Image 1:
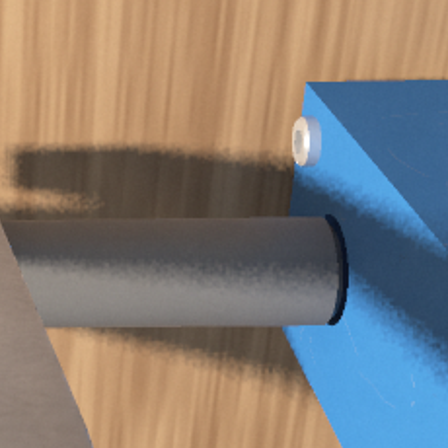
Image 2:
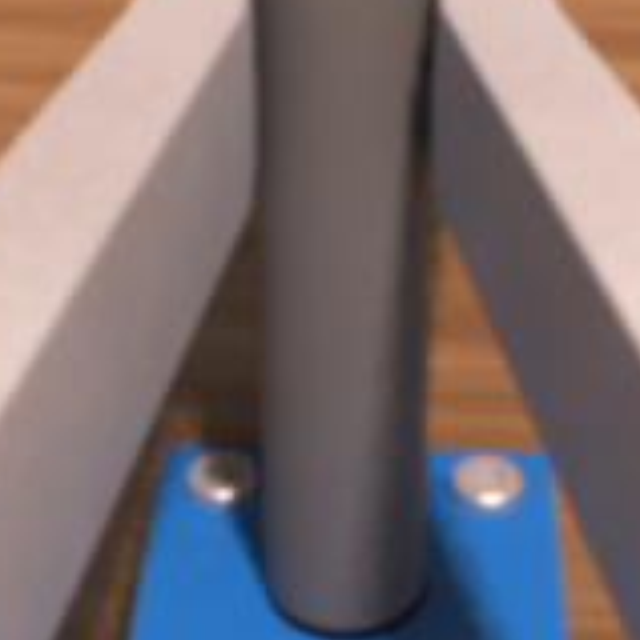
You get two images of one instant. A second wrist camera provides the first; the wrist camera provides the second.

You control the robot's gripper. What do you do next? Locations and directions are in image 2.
It's lined up and straight, so guide it straight in.
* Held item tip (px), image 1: (327, 270)
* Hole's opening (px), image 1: (329, 269)
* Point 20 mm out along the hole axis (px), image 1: (155, 272)
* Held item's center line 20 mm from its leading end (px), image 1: (153, 272)
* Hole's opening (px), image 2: (346, 583)
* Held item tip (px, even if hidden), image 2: (344, 581)
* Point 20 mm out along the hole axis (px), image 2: (346, 375)
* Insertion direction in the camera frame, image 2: [0.00, 0.91, 0.41]
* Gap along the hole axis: 0 mm
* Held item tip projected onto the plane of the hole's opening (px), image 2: (344, 583)
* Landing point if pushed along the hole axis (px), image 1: (329, 270)
